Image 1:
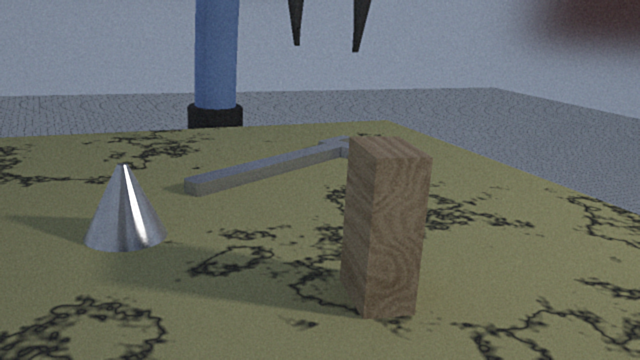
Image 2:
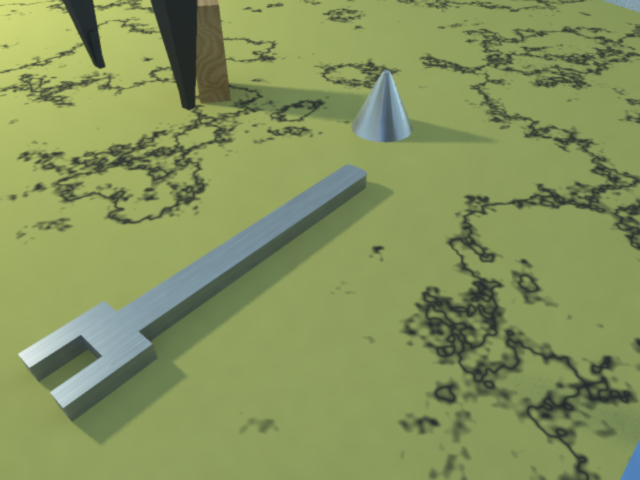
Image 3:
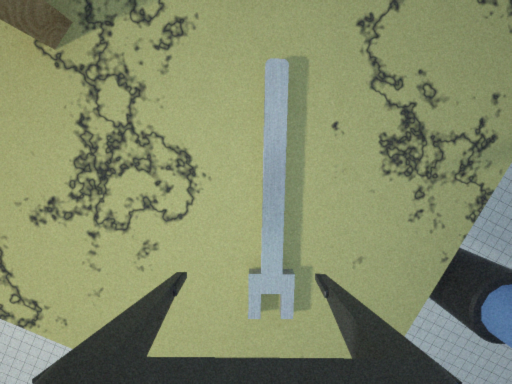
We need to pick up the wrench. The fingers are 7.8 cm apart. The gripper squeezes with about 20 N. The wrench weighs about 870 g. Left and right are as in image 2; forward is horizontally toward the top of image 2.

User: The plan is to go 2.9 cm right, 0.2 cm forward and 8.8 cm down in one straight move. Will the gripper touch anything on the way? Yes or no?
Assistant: No
